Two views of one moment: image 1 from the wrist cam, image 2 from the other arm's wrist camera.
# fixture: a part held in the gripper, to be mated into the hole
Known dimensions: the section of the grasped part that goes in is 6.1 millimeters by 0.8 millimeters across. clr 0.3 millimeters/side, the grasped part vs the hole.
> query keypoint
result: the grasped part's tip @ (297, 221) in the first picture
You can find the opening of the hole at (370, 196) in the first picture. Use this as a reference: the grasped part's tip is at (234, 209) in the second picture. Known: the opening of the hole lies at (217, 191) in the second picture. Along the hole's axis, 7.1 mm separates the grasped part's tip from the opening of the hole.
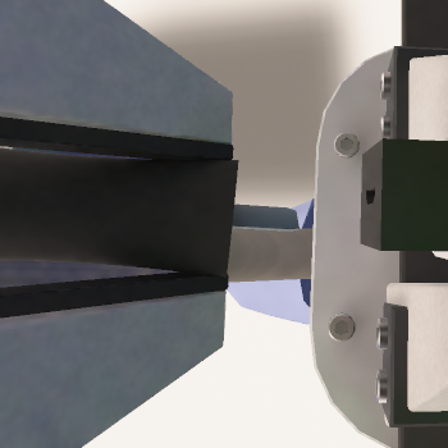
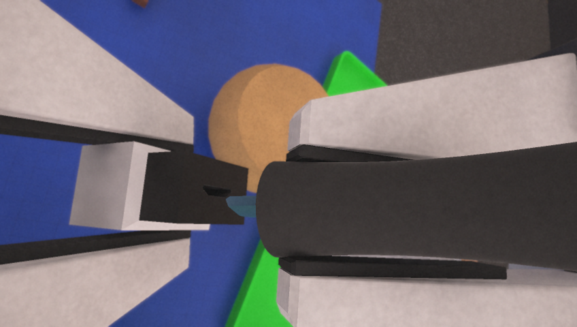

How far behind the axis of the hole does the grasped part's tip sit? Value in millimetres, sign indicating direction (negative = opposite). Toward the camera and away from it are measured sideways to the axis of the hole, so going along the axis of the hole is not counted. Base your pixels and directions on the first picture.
4.7
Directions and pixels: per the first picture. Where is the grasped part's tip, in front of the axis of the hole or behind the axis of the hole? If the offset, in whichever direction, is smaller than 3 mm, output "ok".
Behind
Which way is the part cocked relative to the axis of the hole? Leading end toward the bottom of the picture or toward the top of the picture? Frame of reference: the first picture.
Down
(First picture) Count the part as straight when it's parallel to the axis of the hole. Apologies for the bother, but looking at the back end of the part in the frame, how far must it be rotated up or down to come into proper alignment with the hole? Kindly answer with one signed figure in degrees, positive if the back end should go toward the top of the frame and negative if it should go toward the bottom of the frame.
-3°
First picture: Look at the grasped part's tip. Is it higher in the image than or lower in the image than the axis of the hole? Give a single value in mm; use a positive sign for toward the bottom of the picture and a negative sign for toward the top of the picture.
2.7
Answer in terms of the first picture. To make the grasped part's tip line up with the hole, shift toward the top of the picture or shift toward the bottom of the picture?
Up
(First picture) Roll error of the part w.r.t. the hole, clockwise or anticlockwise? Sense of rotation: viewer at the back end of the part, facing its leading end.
Clockwise
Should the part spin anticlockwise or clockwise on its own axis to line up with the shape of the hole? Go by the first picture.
Anticlockwise
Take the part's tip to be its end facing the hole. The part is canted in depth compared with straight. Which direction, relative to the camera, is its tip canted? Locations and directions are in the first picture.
Away from the camera
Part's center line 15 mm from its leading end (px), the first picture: (146, 212)
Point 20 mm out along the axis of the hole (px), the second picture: (337, 194)
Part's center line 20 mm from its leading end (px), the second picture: (386, 207)
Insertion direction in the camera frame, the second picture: [-0.88, 0.03, 0.47]
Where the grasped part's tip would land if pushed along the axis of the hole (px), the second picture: (195, 207)
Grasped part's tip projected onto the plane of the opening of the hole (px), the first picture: (363, 222)
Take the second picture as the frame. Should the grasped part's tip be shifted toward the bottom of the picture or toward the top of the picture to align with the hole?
Up
